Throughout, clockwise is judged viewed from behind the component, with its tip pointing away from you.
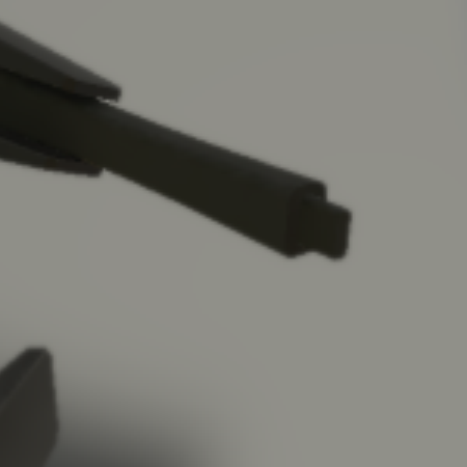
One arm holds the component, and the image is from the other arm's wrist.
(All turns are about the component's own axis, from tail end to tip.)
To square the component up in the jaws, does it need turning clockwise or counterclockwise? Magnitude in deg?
Counterclockwise, 17°

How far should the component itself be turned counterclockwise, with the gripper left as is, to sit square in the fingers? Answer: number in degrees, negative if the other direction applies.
17
